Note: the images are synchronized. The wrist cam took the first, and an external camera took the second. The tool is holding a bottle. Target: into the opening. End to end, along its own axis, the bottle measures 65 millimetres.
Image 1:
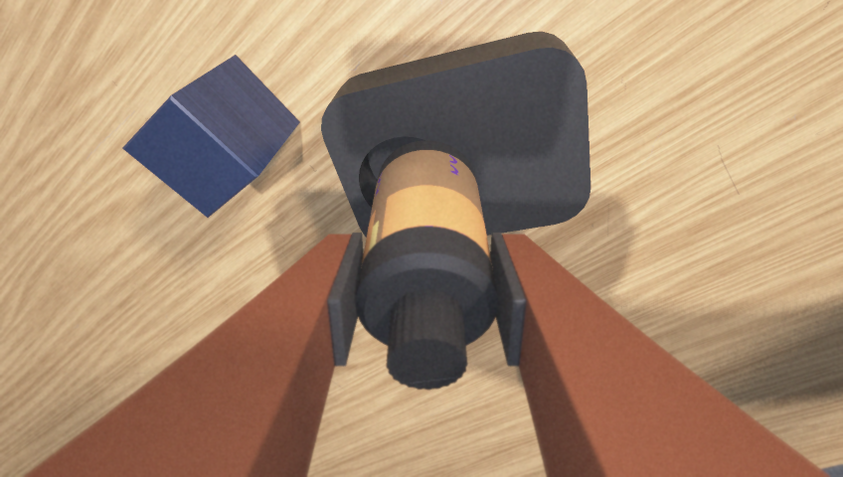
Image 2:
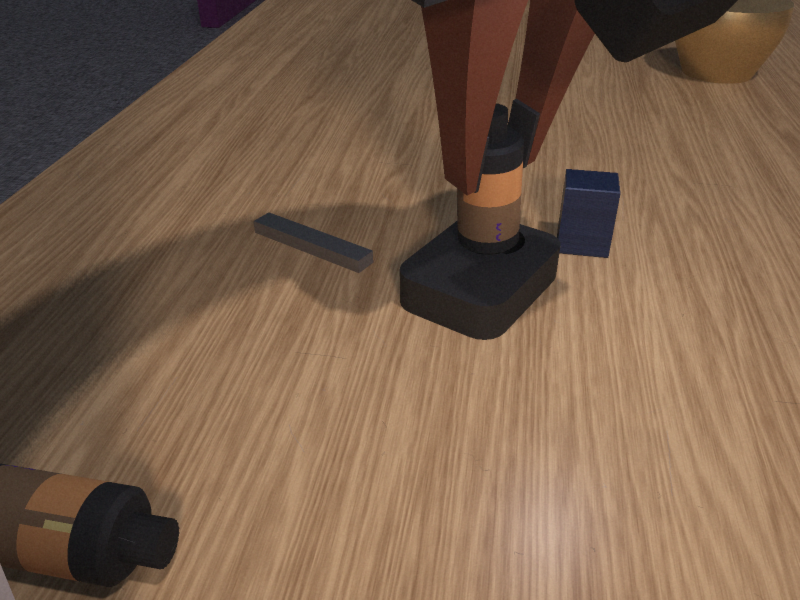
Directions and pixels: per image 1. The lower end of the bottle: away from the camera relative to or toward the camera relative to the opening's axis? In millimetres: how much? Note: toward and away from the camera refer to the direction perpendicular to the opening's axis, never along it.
2 mm toward
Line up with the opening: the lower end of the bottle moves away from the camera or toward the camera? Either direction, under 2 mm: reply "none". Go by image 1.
away
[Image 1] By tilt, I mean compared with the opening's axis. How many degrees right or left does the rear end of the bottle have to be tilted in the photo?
3.8° left.
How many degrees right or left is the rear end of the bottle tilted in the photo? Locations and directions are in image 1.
3.8° right.
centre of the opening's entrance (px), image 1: [408, 183]
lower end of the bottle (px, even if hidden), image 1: [426, 183]
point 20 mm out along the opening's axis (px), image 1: [400, 220]
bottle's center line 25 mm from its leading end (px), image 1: [426, 233]
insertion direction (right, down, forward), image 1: [0.07, -0.60, 0.80]
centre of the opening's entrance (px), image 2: [493, 238]
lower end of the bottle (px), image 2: [488, 240]
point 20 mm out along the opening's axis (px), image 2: [496, 201]
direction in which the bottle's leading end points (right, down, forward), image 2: [0.05, 0.79, 0.61]
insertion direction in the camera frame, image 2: [0.00, 0.82, 0.58]
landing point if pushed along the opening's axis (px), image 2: [487, 243]
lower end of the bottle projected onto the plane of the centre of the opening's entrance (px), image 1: [427, 179]
